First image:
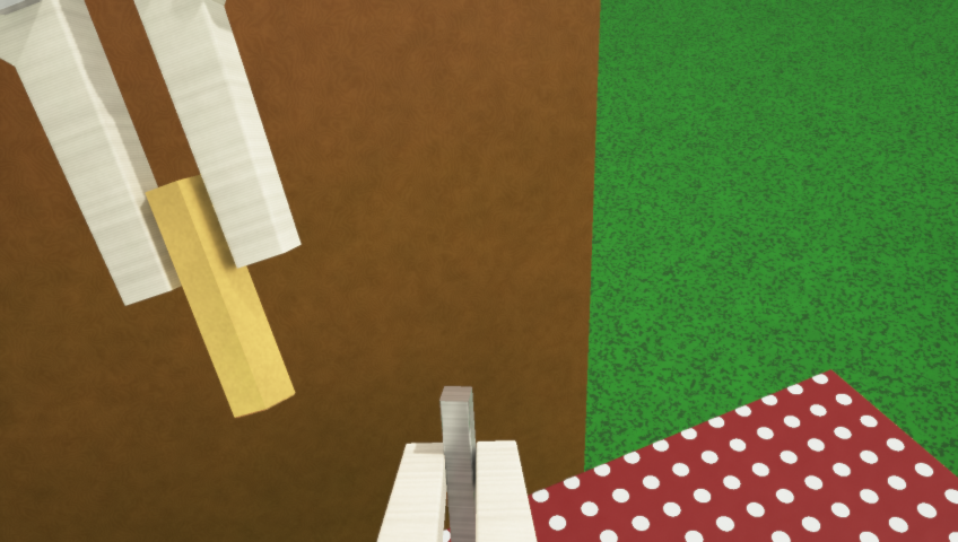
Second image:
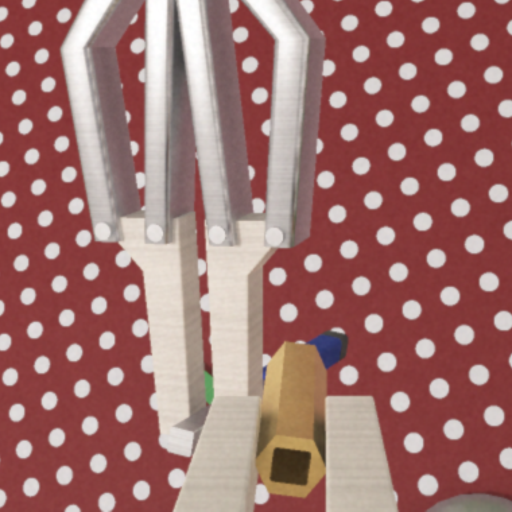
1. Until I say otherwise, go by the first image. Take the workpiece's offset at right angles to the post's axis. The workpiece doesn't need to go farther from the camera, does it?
Yes, it does.

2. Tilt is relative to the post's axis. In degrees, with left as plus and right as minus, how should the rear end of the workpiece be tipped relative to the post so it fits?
-13°

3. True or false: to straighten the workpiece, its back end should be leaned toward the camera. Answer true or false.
true

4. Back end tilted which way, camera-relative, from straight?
Away from the camera.

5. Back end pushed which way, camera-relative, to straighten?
Toward the camera.

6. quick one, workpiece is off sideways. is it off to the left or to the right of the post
to the left

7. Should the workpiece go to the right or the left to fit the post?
It should go to the right.
